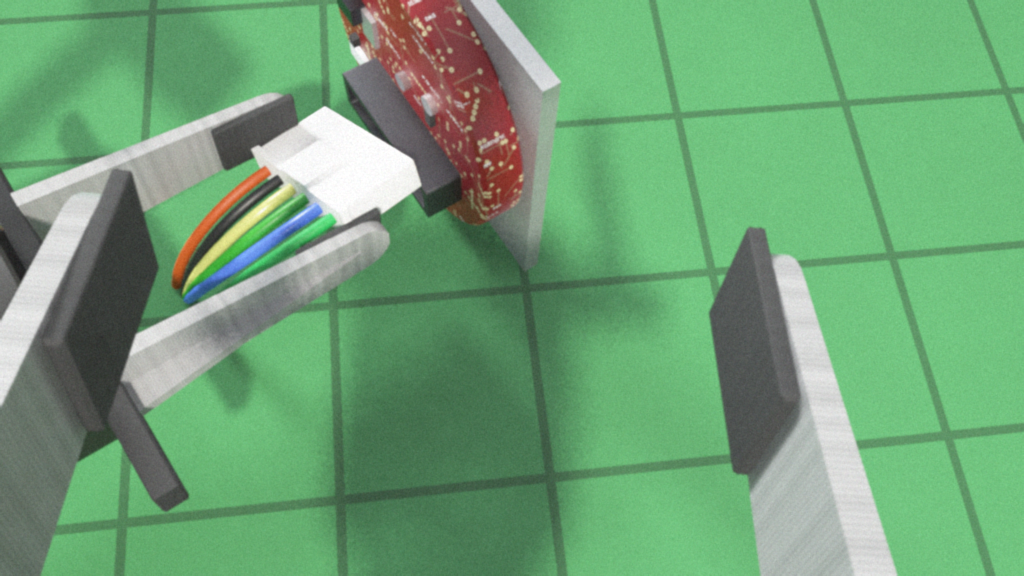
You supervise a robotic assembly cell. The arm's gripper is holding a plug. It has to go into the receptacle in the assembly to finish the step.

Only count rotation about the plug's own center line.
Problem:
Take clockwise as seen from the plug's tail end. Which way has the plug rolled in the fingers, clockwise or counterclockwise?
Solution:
counterclockwise
